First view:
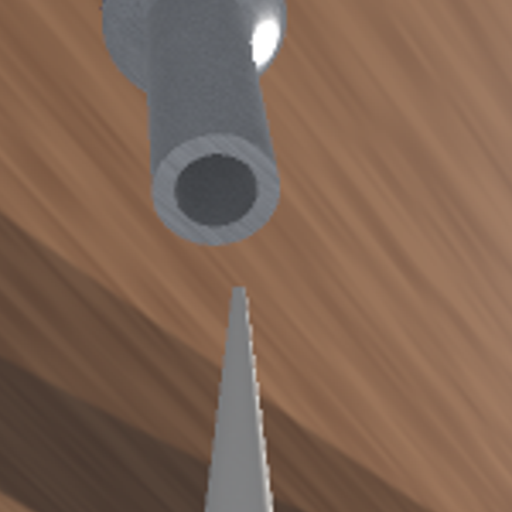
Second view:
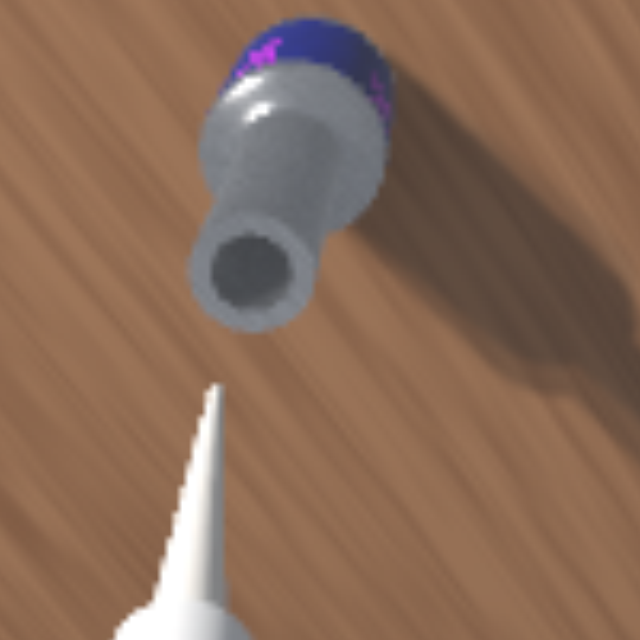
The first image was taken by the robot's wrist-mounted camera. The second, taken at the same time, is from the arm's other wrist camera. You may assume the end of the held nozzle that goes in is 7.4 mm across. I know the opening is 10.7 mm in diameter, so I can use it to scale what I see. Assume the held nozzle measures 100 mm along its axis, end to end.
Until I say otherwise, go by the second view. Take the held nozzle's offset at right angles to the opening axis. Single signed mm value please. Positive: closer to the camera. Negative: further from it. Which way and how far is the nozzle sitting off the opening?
-4
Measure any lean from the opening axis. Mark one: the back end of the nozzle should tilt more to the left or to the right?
left
